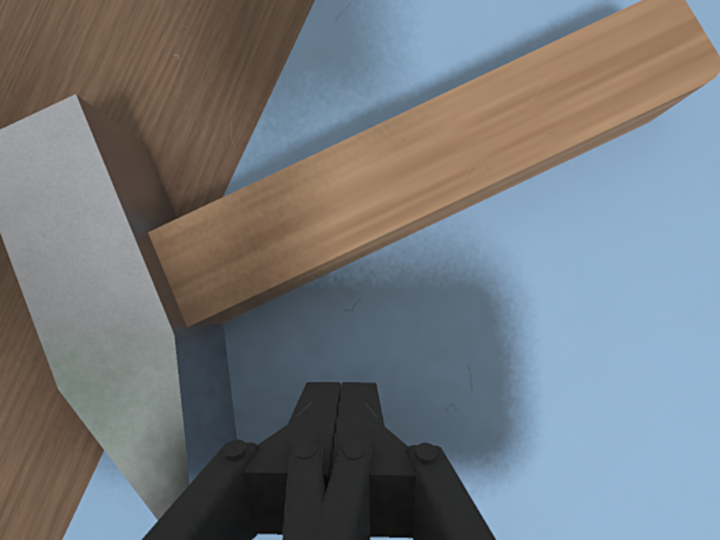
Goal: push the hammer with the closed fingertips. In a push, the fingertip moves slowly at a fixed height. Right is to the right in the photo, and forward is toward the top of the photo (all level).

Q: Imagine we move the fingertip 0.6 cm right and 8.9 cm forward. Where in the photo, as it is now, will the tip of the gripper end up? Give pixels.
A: (361, 110)

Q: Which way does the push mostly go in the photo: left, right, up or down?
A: up

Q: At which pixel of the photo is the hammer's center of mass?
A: (151, 280)

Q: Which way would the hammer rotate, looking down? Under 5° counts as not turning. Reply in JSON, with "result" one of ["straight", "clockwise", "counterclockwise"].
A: {"result": "counterclockwise"}

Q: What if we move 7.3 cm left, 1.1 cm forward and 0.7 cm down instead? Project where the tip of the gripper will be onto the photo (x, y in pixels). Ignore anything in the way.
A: (112, 365)
